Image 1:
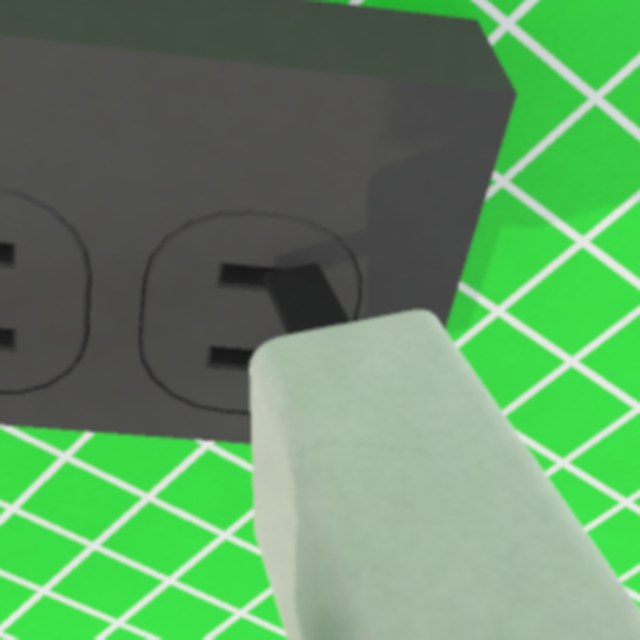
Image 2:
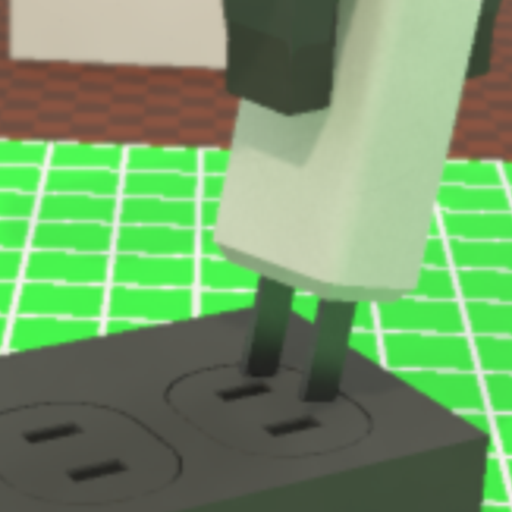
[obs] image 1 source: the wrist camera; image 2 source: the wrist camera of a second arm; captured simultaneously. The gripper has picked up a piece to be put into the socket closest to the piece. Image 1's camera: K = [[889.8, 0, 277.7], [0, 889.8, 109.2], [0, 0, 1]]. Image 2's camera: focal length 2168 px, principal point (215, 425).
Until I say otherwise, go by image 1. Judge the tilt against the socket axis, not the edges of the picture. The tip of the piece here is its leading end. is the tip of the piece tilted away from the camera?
yes

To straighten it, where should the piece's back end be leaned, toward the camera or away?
It should be leaned away from the camera.

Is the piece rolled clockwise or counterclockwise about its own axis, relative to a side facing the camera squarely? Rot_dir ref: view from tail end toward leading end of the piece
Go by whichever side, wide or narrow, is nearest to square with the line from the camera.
clockwise

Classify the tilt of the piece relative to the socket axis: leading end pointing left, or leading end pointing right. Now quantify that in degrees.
left, 15 degrees

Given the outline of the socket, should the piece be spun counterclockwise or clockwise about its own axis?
clockwise

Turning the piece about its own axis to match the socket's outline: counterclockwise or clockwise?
clockwise

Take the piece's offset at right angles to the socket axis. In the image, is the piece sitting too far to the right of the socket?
Yes

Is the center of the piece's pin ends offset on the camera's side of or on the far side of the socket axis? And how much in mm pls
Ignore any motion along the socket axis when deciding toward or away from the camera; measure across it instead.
camera's side, 1.6 mm

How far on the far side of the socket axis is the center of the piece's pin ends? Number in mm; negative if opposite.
-1.6
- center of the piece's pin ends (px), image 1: (289, 316)
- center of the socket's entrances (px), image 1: (248, 320)
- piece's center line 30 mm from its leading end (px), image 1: (390, 532)
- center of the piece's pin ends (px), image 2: (286, 388)
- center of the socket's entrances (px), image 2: (267, 408)
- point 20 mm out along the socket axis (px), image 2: (276, 276)
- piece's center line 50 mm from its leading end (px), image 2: (361, 40)
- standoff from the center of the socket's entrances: 1.3 mm
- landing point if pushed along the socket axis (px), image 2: (285, 396)
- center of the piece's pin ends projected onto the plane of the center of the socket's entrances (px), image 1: (289, 308)
